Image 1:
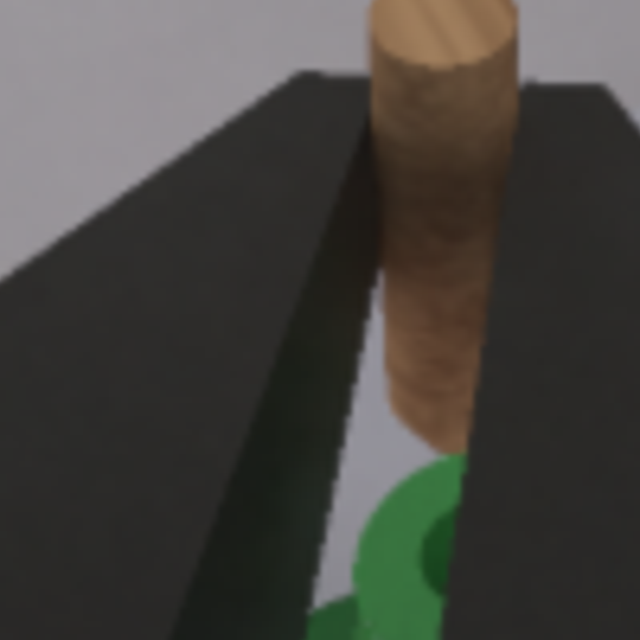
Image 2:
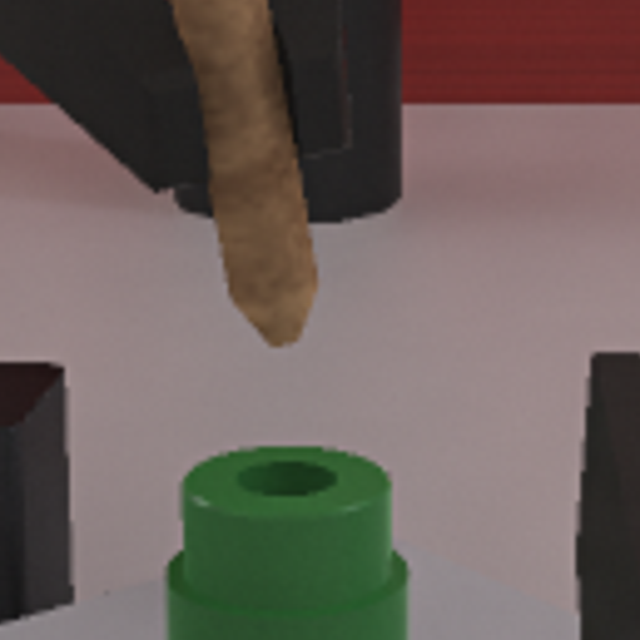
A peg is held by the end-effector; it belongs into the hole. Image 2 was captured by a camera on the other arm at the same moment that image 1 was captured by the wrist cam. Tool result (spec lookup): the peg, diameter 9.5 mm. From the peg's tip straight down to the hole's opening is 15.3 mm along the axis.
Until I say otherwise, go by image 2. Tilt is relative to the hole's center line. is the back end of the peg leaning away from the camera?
no

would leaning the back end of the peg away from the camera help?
yes

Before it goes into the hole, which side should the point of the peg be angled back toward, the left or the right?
It should be angled back toward the left.

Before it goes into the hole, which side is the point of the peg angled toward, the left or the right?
It's angled toward the right.
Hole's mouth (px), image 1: (485, 550)
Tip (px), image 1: (450, 437)
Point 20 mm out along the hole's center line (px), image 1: (439, 395)
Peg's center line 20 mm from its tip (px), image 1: (447, 260)
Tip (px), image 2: (284, 340)
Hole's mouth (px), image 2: (286, 478)
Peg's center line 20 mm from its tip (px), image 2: (249, 158)
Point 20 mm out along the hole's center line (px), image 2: (284, 298)
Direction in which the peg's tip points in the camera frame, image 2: [0.17, 0.93, 0.33]
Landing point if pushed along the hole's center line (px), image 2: (285, 477)
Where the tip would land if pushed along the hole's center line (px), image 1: (484, 554)
